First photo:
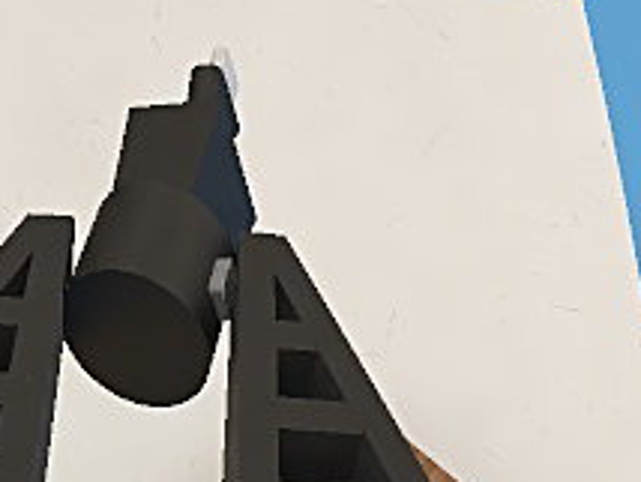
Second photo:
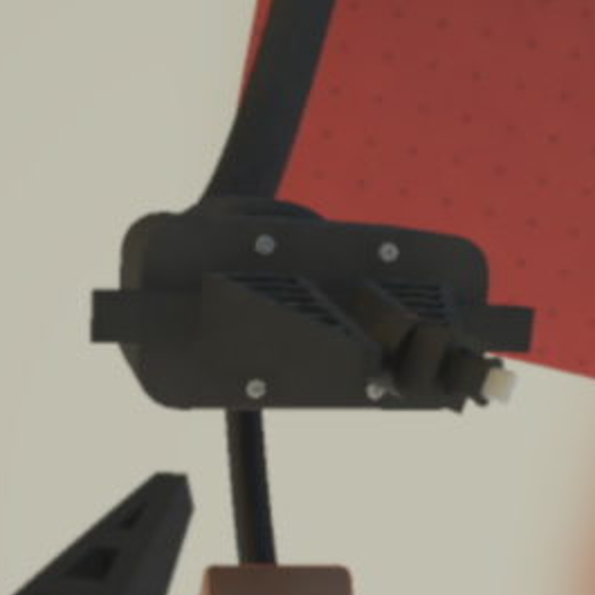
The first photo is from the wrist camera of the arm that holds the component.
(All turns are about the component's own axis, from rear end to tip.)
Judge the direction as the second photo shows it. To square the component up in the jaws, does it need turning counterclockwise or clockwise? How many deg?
Counterclockwise, 19.5°
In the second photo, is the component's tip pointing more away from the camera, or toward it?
Toward
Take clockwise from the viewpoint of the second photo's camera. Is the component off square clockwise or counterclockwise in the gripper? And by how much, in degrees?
Clockwise, 19.5°
